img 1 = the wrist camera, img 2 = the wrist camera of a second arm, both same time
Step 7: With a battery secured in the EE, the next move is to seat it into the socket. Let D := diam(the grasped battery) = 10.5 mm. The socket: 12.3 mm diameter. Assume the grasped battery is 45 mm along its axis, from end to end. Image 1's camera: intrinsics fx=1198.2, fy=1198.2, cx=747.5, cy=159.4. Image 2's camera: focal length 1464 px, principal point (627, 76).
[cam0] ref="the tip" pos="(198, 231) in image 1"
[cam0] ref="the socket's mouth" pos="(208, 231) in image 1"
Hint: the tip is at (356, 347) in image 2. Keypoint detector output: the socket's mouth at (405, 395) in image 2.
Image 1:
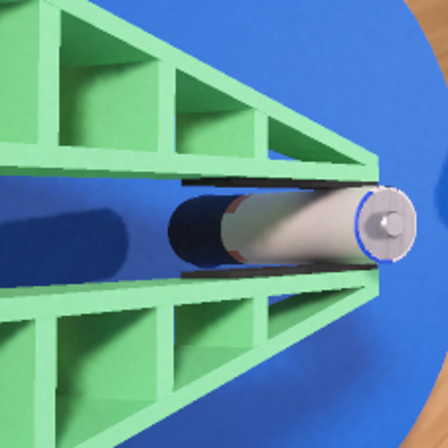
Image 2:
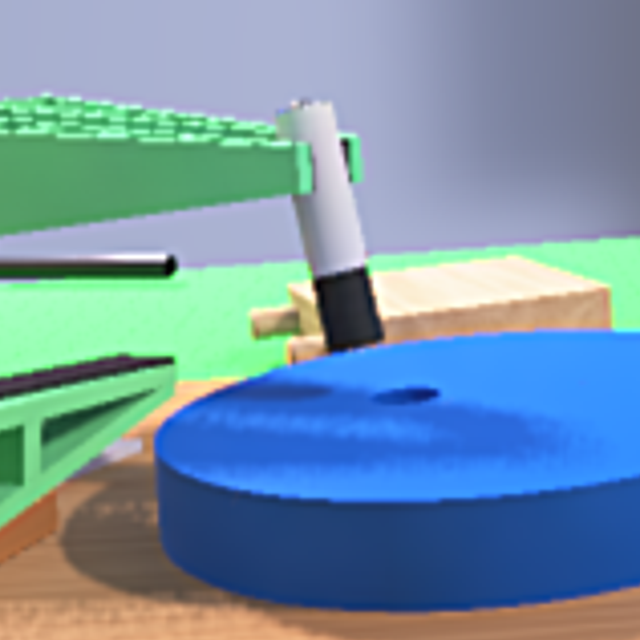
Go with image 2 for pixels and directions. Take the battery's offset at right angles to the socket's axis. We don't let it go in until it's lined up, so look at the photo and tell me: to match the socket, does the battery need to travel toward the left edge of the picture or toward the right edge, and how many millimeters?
Toward the right edge, 8.0 mm
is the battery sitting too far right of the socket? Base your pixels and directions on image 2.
no
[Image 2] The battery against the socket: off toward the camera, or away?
away
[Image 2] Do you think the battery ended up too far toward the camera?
No
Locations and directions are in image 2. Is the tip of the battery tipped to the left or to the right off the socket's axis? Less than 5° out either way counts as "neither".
Right
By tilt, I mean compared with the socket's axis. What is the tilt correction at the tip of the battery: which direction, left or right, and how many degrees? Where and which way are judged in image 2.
Left, 9.3°
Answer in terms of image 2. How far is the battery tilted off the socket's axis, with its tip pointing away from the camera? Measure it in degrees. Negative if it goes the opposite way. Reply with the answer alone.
-6.9
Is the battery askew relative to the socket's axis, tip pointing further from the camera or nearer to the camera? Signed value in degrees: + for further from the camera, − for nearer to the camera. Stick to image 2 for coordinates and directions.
-6.9
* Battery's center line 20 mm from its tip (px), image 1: (278, 228)
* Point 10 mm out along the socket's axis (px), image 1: (255, 230)
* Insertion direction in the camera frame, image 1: [-0.93, 0.03, 0.38]
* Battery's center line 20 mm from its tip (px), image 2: (331, 238)
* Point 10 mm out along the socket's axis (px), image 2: (402, 339)
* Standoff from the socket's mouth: 8.1 mm
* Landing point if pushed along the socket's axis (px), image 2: (359, 393)
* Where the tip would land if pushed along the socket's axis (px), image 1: (159, 231)
